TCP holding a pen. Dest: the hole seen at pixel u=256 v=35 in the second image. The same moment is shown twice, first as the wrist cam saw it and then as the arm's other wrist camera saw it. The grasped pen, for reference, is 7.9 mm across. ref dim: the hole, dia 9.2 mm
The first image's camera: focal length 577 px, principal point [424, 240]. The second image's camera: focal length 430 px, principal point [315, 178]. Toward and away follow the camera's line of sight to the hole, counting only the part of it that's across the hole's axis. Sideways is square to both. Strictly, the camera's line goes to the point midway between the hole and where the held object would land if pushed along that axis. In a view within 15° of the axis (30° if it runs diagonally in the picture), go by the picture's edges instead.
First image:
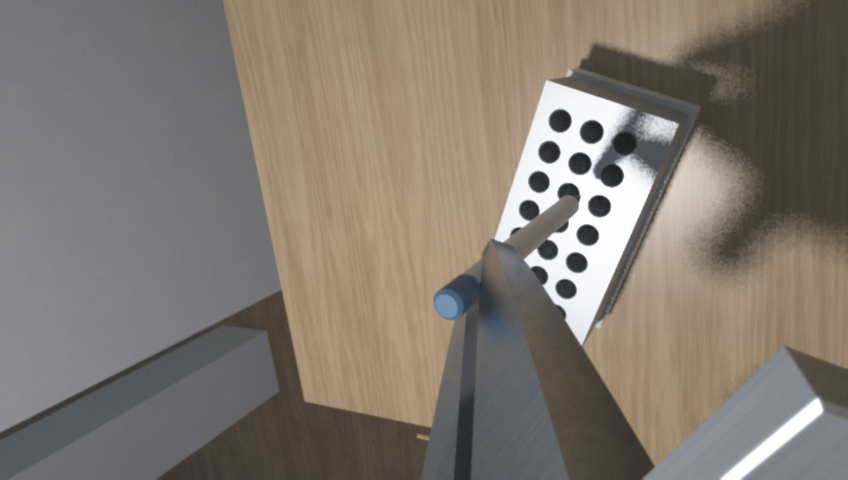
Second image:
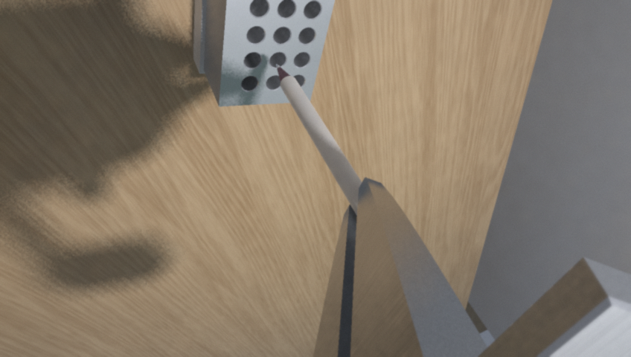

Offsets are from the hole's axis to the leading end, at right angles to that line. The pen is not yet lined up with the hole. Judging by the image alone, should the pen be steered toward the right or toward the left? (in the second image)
Toward the left
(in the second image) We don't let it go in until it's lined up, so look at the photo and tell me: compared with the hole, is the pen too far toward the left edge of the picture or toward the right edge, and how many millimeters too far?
Toward the right edge, 1.1 mm
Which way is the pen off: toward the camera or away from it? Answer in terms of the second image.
Away from the camera, 8.7 mm.
